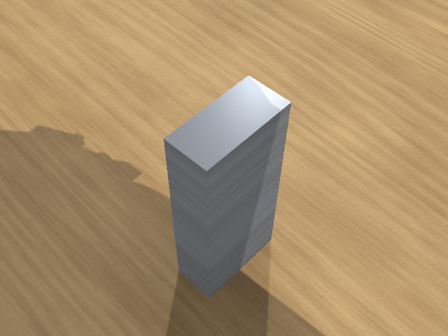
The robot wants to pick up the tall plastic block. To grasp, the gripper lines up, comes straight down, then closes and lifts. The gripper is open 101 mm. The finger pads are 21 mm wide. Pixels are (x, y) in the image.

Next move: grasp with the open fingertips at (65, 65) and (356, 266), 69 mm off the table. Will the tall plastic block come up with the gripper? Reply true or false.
true
